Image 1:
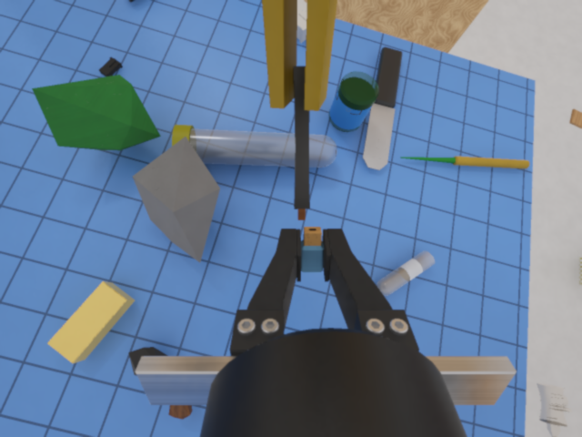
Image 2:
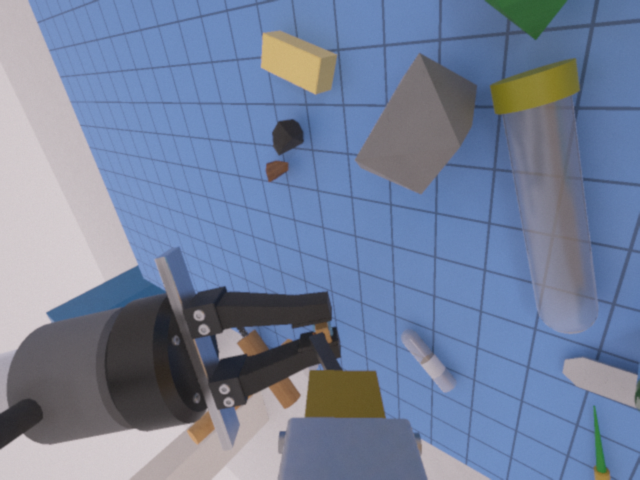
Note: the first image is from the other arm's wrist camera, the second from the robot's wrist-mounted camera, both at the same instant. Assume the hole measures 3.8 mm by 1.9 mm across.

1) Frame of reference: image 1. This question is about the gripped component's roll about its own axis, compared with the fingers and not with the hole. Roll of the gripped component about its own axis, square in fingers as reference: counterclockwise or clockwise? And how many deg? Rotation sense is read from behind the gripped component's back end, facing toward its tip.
Hard to tell from this view: somewhere between 14° clockwise and 19° counterclockwise. A closer look or another angle would help.
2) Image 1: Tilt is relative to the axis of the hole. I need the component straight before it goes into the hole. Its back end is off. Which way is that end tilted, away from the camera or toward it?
Away from the camera.
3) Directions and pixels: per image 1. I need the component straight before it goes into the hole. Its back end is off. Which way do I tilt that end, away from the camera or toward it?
Toward the camera.
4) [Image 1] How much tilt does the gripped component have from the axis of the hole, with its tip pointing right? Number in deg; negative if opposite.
+1
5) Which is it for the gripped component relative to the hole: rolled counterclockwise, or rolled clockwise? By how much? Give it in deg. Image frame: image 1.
Unclear from this view: somewhere between 27° clockwise and 7° counterclockwise. I'd look again from closer, or from another side.
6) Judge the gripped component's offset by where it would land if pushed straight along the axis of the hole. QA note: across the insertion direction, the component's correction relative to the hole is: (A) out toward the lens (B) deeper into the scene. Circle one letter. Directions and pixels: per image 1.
B
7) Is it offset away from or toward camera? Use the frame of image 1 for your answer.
Toward
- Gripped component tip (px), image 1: (301, 219)
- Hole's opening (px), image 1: (312, 229)
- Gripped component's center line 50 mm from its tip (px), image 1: (301, 108)
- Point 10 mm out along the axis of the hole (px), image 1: (313, 211)
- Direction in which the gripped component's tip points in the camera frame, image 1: [0.01, 0.95, 0.30]
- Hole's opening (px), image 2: (323, 336)
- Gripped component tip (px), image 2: (314, 335)
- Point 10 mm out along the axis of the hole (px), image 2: (325, 346)
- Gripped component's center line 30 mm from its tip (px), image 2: (330, 365)
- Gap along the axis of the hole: 7.3 mm
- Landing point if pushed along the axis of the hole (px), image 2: (314, 328)
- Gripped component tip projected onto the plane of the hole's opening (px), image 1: (301, 233)
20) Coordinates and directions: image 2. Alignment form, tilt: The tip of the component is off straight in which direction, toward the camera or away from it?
The tip is off straight by 2° away from the camera.
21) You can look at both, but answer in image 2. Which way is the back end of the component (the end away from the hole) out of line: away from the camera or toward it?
Toward it
